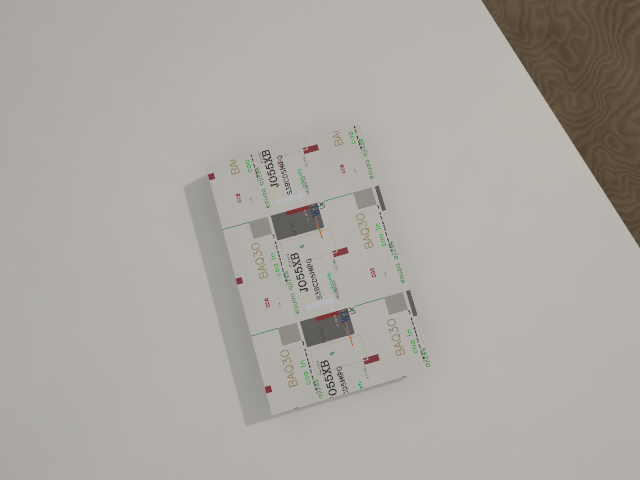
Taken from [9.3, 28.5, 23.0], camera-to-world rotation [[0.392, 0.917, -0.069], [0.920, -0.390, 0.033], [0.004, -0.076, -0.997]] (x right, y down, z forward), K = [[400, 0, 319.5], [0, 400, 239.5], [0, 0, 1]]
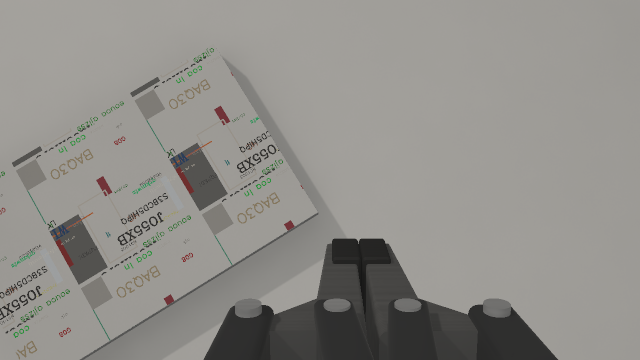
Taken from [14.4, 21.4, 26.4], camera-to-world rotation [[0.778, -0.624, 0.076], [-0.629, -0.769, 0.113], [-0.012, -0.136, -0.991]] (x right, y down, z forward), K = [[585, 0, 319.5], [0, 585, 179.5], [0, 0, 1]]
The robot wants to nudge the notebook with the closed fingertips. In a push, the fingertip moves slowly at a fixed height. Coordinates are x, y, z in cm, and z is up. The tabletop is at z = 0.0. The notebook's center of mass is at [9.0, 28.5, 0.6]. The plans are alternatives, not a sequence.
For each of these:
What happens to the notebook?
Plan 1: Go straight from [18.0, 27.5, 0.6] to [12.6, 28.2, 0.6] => It slides along with almost no turn.
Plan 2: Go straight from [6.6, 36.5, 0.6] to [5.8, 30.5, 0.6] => It slides, and turns counterclockwise by about 25° (seen from above).
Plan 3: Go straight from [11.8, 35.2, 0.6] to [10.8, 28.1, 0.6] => It slides, and turns clockwise by about 25° (seen from above).
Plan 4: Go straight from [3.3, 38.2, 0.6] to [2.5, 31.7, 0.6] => It slides, and turns counterclockwise by about 20° (seen from above).
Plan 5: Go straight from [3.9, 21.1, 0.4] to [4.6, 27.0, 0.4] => It slides, and turns clockwise by about 20° (seen from above).
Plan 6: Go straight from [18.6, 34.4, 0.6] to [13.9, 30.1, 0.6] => It slides, and turns clockwise by about 10° (seen from above).
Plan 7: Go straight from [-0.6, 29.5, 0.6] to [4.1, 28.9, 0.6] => It slides along with almost no turn.
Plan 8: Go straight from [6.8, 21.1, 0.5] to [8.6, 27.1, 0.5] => It slides along with almost no turn.
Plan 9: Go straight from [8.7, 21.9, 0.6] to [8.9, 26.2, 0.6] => It slides along with almost no turn.
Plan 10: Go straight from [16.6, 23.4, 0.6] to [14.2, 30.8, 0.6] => It slides, and turns counterclockwise by about 30° (seen from above).
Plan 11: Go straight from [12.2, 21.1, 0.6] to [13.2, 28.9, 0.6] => It slides, and turns counterclockwise by about 35° (seen from above).
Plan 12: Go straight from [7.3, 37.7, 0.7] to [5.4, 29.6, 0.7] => It slides, and turns counterclockwise by about 30° (seen from above).
